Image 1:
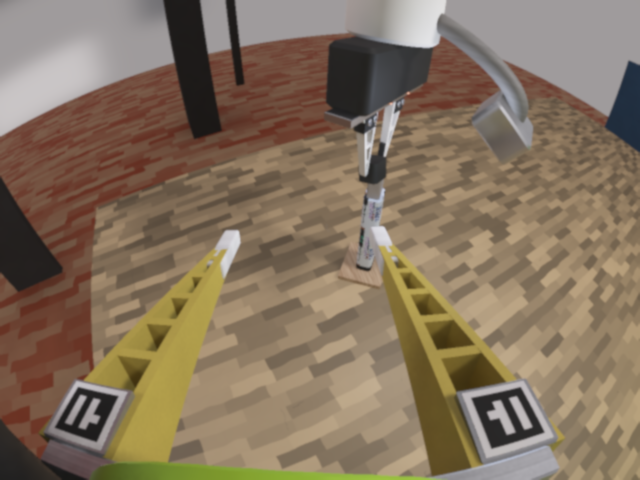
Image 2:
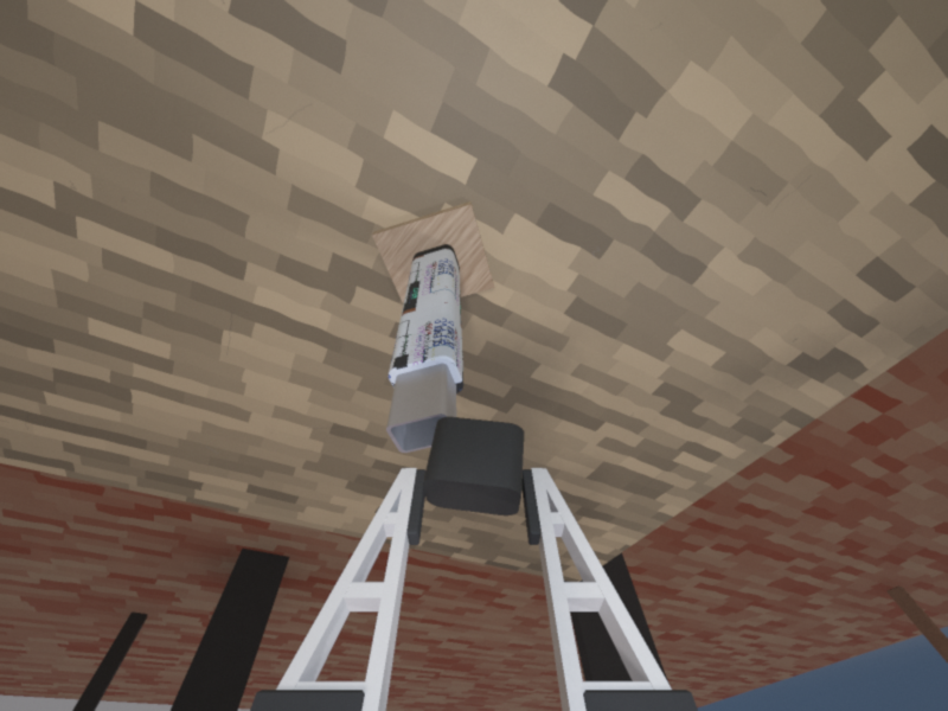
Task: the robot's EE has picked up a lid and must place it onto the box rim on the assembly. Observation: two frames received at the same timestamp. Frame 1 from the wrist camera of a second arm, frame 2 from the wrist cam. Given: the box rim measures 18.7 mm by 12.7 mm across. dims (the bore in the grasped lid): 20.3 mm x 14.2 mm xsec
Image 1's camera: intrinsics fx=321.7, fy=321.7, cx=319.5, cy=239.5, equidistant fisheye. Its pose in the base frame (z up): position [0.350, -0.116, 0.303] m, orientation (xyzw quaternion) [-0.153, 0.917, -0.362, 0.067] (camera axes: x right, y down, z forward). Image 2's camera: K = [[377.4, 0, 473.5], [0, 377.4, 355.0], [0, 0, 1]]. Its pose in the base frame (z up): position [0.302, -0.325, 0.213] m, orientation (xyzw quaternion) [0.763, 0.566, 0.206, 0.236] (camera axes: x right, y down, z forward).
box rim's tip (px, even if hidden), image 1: (376, 173)
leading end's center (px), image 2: (480, 436)
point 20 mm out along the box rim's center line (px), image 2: (417, 493)
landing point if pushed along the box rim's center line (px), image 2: (479, 422)
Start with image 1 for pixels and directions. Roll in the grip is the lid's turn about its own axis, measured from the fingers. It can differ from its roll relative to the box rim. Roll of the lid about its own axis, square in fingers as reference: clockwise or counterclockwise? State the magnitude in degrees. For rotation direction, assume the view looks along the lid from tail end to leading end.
counterclockwise, 1°
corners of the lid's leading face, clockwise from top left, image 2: (435, 414), (525, 423), (520, 456), (440, 447)
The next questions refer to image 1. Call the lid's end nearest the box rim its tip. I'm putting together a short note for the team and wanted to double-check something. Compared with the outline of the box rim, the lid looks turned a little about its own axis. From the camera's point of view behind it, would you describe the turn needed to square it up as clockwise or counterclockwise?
Counterclockwise
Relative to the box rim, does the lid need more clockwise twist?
No.
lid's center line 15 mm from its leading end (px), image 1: (372, 162)
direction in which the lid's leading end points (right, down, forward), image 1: [0.07, 0.85, 0.53]
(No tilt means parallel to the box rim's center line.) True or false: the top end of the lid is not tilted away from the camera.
False
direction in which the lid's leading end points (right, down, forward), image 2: [0.13, -0.73, 0.67]
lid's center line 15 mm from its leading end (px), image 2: (473, 488)
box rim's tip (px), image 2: (422, 434)
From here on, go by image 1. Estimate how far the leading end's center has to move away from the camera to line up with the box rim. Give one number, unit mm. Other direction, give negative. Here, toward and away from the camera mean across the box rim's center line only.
+17.2
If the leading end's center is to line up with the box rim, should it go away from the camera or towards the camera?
away
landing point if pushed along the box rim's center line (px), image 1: (372, 183)
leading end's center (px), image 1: (372, 178)
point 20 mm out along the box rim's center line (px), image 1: (379, 154)
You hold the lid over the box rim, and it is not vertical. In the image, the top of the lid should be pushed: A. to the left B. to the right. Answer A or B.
B
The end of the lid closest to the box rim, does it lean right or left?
It leans right.
